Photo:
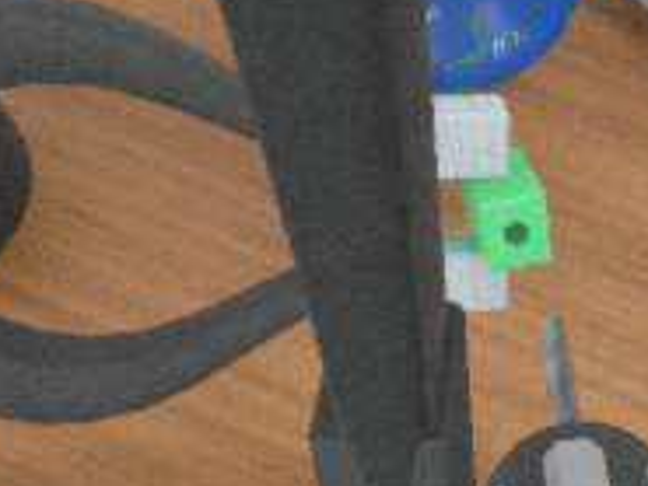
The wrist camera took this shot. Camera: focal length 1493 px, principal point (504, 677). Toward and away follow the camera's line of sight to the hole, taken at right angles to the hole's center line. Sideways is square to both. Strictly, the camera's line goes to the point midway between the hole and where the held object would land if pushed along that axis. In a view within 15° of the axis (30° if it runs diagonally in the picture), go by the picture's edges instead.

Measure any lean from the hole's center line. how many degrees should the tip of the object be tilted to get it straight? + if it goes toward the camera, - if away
+5.9°

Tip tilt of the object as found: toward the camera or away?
As found, the tip is tilted 5.9° away from the camera.

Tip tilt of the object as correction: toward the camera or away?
As correction, the tip should be tilted 5.9° toward the camera.

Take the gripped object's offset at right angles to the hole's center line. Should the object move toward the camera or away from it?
toward

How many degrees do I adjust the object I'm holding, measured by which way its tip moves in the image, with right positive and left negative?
-5.4°

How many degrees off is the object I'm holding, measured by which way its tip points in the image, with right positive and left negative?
5.4°
